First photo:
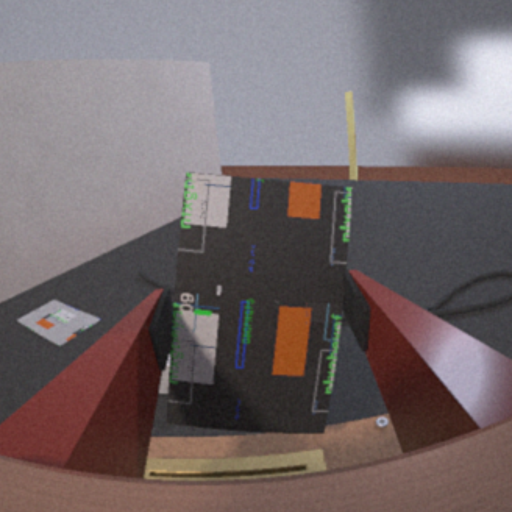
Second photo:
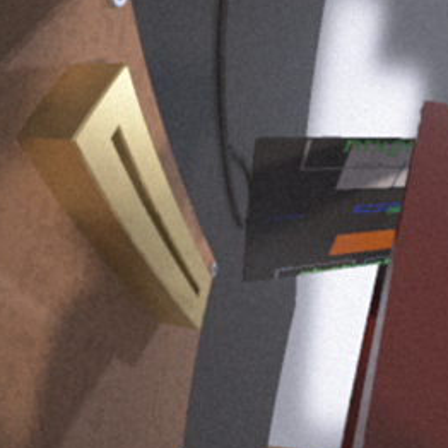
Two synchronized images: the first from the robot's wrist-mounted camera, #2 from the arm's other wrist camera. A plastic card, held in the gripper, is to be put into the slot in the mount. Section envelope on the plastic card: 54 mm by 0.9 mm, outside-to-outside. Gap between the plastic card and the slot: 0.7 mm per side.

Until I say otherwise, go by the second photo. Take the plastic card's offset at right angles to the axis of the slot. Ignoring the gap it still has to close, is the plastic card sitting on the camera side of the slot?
No
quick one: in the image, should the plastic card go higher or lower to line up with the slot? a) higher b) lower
b
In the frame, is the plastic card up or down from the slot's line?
It's up from the line in the frame.
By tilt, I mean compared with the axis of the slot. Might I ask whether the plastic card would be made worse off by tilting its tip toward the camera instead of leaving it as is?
Yes
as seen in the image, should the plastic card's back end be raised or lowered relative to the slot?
it should be lowered.
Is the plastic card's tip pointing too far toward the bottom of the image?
Yes
